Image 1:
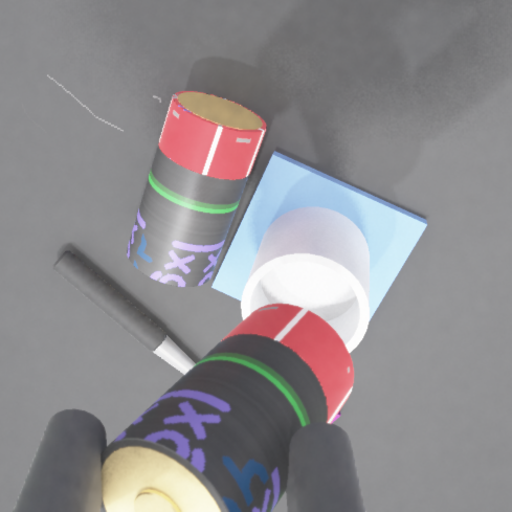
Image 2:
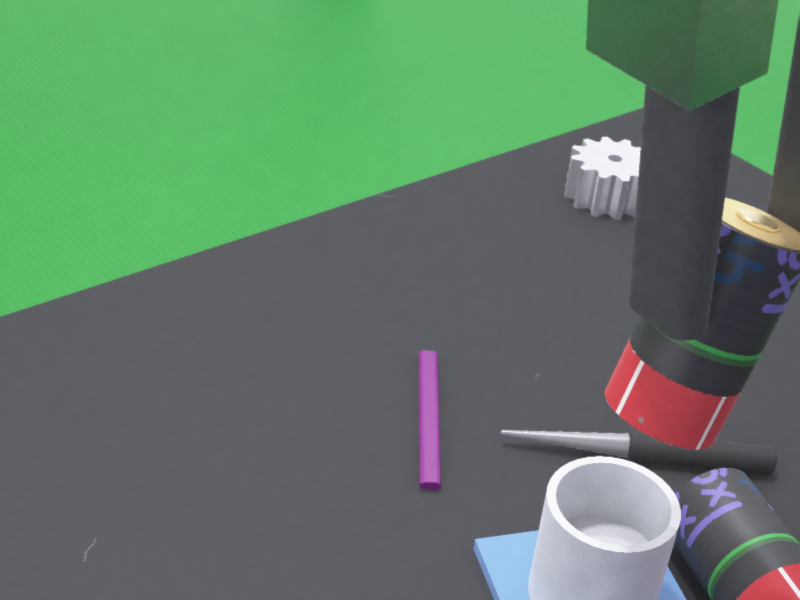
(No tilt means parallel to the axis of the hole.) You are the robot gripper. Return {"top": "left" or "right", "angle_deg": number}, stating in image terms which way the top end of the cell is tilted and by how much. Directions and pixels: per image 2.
{"top": "right", "angle_deg": 11}
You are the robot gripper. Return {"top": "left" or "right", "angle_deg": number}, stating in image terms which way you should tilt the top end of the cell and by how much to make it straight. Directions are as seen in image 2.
{"top": "left", "angle_deg": 11}
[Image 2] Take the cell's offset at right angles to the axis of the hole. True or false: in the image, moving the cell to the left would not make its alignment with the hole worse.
True
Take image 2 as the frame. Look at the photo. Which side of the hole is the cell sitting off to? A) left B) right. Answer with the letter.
B
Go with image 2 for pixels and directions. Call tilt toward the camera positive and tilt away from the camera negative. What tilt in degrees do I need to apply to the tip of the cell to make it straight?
-15°
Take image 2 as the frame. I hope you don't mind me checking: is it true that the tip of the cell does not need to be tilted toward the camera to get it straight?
Yes
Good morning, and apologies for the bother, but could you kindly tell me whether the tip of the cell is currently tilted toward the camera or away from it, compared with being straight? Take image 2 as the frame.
Toward
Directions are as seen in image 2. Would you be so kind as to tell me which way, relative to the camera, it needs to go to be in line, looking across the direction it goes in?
Away from the camera
